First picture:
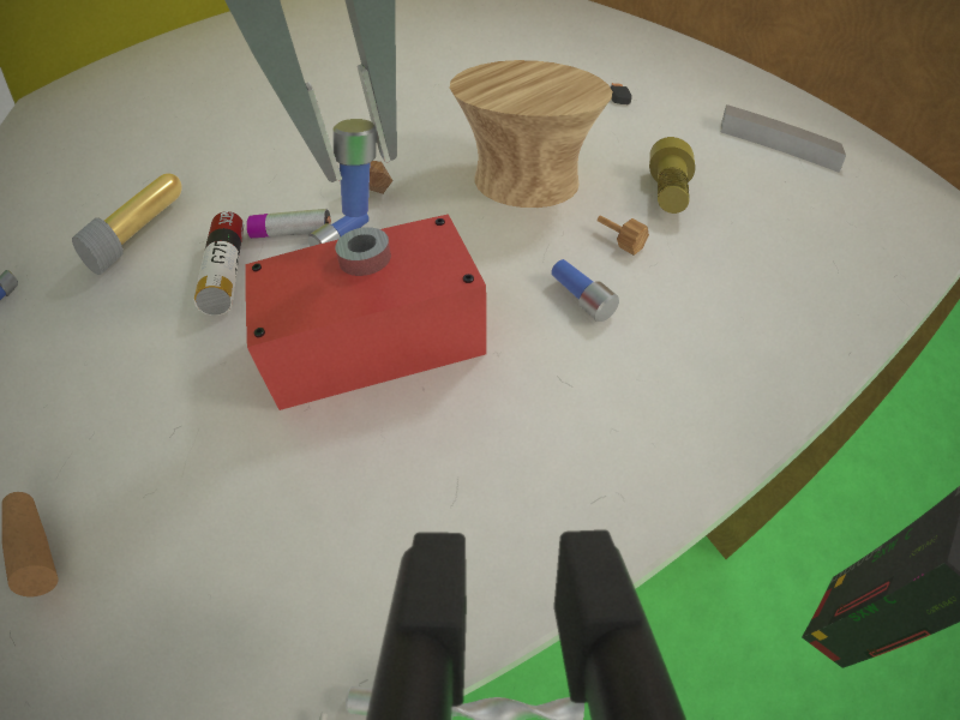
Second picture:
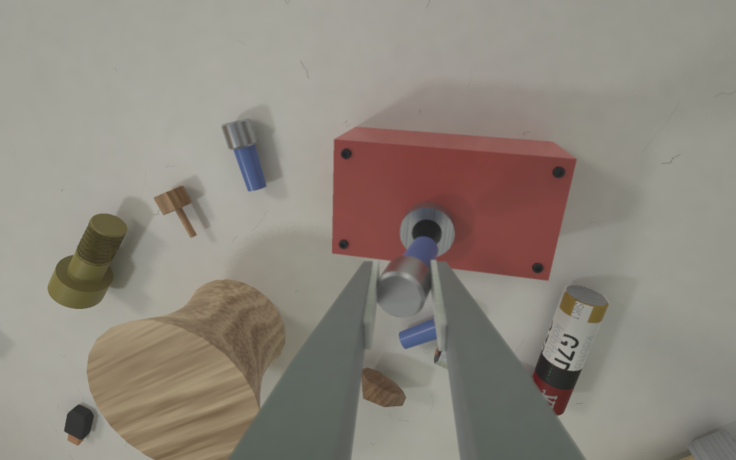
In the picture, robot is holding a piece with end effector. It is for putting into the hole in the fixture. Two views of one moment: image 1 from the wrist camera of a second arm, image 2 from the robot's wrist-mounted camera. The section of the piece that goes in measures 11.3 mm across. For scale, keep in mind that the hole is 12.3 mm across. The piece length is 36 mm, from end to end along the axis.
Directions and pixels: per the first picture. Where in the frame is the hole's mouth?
(361, 243)
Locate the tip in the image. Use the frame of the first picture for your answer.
(355, 210)
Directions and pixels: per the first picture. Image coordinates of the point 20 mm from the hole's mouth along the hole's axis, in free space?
(353, 202)
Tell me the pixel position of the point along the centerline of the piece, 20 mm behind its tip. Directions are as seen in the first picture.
(354, 165)
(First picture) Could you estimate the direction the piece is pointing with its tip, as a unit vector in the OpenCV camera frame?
[-0.12, 0.68, 0.72]
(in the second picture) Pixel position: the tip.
(424, 249)
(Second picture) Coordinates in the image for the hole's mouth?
(426, 233)
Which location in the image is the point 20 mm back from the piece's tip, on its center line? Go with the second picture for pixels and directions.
(411, 272)
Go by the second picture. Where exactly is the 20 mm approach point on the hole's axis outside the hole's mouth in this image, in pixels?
(423, 253)
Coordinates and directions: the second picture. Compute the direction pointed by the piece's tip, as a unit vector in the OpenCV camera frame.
[0.34, -0.35, 0.87]
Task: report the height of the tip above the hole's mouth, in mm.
16
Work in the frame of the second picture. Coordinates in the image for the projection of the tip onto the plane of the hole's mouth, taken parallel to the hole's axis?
(427, 233)
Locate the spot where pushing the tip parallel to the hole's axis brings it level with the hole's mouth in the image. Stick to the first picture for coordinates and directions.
(361, 243)
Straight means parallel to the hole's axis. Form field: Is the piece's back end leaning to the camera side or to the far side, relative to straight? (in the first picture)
The back end leans 2° to the far side.
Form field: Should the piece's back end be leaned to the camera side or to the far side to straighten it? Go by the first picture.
The back end should be leaned 2° to the camera side.
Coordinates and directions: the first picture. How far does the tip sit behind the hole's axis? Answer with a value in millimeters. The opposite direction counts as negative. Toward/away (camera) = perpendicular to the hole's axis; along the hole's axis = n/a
0
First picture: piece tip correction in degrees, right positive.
9
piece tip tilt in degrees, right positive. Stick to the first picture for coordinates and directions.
-9
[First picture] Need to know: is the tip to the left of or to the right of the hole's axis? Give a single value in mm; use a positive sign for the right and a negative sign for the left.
0
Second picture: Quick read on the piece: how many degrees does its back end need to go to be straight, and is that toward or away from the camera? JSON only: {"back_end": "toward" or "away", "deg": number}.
{"back_end": "toward", "deg": 2}
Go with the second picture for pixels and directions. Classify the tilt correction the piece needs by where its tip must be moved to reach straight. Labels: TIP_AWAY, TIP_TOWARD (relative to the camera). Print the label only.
TIP_AWAY
